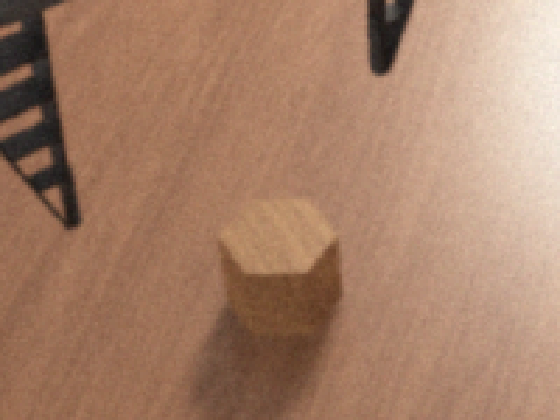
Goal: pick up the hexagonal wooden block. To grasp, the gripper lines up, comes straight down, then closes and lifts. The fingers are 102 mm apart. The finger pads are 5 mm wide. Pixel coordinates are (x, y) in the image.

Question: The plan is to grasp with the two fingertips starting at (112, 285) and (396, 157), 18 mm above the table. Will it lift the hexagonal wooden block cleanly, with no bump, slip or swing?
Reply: No
